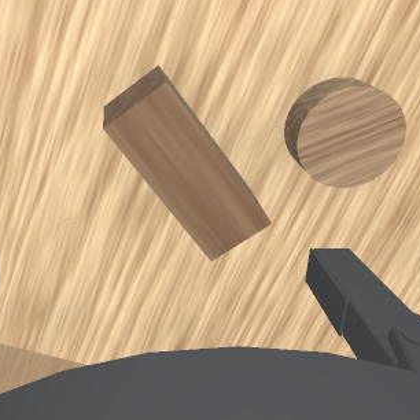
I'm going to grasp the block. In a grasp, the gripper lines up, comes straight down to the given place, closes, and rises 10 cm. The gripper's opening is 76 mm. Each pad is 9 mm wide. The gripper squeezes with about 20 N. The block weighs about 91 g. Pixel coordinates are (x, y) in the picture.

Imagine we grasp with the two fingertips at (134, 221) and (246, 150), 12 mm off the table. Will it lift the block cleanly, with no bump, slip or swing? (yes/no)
yes
